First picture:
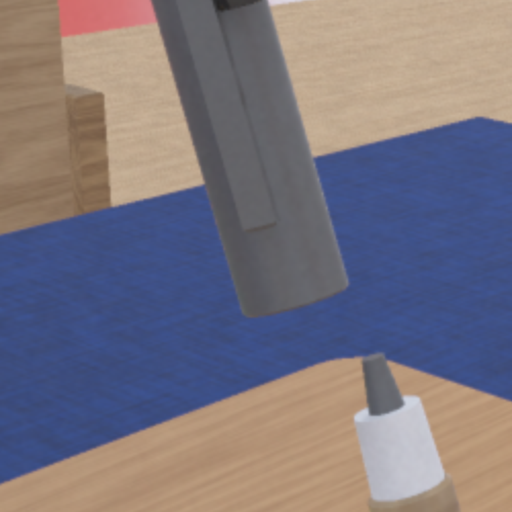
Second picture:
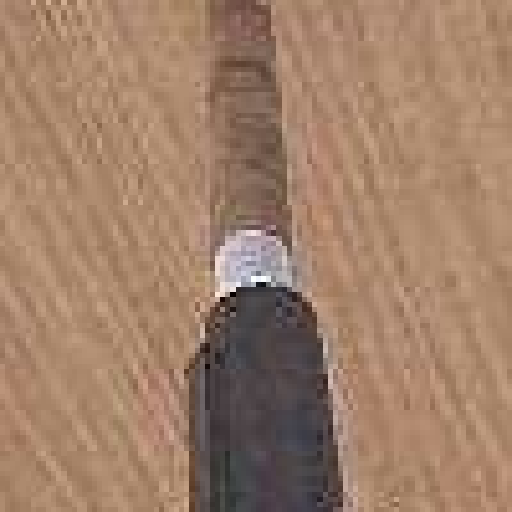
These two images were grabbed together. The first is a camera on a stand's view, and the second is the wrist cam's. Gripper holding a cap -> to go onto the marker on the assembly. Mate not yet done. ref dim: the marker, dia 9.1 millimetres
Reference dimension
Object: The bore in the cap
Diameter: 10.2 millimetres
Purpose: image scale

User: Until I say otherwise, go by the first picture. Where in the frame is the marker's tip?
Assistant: [372, 357]

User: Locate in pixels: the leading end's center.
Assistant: [296, 300]

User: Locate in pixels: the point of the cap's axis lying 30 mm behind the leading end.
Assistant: [224, 52]

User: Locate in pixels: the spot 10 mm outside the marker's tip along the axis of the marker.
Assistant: [350, 277]

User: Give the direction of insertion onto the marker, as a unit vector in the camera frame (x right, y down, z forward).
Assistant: [0.24, 0.96, 0.15]

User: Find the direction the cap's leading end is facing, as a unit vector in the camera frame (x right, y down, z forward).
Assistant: [0.25, 0.96, 0.13]

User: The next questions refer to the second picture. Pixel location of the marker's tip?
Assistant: [255, 336]

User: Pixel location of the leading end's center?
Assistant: [261, 330]

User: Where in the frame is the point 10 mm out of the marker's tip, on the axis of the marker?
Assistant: [258, 385]

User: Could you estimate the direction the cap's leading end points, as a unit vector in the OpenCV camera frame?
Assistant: [0.00, -0.58, 0.81]

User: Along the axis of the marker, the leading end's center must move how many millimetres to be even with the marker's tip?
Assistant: 9.5 mm

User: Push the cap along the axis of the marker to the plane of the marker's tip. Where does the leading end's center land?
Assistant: [258, 284]

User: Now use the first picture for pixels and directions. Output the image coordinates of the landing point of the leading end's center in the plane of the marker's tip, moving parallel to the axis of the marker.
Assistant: [318, 376]

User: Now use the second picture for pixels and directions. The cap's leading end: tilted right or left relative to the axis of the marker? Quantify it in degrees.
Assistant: Left, 1°

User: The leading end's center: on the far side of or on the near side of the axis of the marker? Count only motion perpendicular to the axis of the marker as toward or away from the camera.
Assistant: Near side

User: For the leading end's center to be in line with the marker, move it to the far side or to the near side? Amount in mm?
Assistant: Far side, 6.9 mm

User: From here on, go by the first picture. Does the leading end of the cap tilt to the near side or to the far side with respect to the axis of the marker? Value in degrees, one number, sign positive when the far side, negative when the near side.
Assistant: -1
